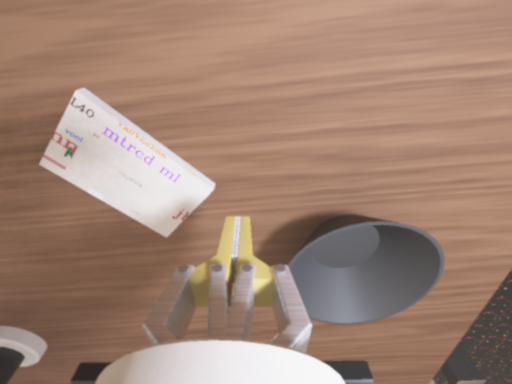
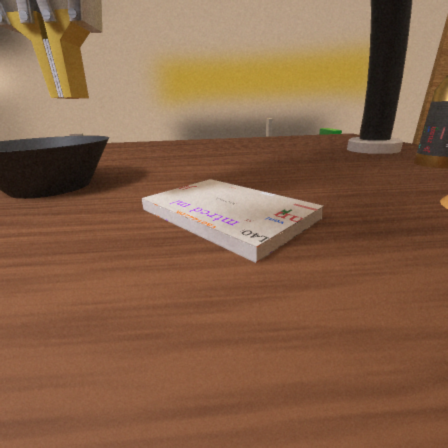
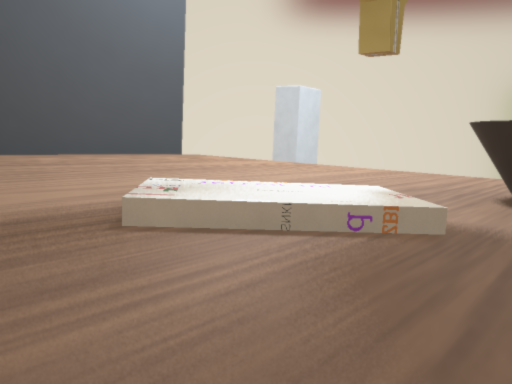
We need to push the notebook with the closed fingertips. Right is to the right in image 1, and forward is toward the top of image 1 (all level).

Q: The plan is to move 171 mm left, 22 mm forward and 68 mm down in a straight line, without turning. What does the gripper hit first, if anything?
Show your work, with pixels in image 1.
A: Path of the gripper's tip: [238, 229] to [28, 152]
Height above the table: 90 mm to 22 mm
Nothing is in the way.
Answer: Nothing
